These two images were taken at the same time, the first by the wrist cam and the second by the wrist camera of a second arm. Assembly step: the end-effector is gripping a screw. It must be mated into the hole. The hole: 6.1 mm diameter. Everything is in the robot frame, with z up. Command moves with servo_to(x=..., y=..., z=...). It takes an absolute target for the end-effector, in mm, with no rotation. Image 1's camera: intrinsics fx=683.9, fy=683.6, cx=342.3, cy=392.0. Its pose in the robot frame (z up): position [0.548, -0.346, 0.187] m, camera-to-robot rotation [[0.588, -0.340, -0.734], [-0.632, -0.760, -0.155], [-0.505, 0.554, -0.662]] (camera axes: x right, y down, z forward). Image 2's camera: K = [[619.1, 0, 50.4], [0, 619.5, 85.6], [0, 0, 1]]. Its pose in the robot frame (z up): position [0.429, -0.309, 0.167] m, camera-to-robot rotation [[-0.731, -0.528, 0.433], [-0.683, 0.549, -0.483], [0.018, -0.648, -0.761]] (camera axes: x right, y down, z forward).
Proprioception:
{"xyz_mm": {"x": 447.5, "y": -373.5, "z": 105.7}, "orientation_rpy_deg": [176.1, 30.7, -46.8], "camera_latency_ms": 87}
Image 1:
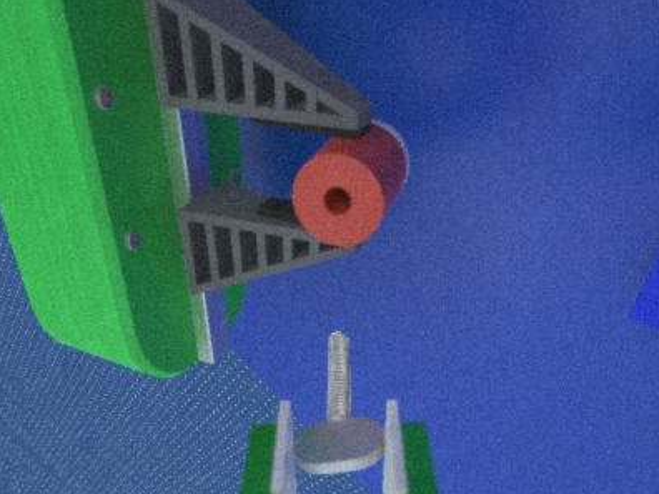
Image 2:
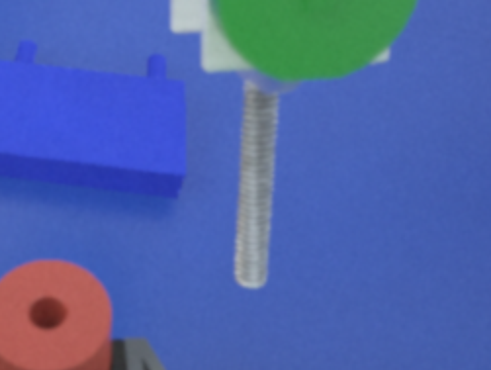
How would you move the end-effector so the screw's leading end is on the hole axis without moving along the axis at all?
servo_to(x=469.5, y=-349.8, z=104.5)
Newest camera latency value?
87 ms
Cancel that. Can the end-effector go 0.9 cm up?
servo_to(x=447.5, y=-373.5, z=114.7)
